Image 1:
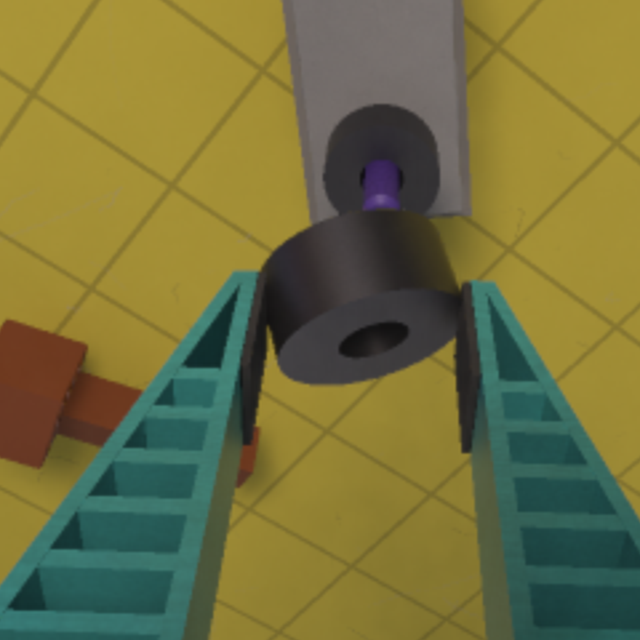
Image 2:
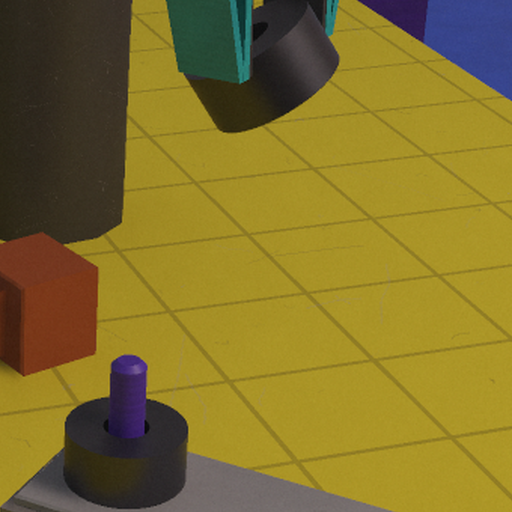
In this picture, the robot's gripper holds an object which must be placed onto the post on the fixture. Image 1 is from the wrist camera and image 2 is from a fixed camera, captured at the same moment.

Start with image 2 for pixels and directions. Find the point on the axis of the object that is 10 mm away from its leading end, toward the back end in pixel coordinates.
(257, 58)

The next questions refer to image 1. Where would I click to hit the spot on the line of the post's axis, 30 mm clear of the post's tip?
(380, 271)

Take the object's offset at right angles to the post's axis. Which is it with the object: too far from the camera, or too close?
Too close to the camera, 35.8 mm.

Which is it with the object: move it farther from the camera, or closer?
Move it farther from the camera, 35.8 mm.

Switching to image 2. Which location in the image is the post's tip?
(129, 360)

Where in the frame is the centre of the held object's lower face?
(277, 91)

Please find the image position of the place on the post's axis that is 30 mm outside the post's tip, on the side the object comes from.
(133, 261)

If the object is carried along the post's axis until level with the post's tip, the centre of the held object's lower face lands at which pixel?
(255, 390)

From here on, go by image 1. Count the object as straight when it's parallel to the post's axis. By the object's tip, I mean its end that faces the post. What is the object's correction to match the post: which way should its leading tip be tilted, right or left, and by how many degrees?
Right, 17 degrees

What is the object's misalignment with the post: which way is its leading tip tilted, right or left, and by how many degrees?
Left, 17 degrees

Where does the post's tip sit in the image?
(381, 213)

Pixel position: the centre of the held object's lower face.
(350, 261)

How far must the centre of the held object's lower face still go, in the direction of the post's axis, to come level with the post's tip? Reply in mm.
84.3 mm

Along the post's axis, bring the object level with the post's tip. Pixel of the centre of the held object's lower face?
(361, 91)

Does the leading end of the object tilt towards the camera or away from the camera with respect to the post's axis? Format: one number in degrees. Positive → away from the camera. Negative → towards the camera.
-29

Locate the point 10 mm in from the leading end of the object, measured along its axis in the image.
(364, 308)

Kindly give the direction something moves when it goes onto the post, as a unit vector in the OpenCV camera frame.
[-0.01, -0.48, 0.88]

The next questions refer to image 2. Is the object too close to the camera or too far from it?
Too close

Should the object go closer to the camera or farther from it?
Farther
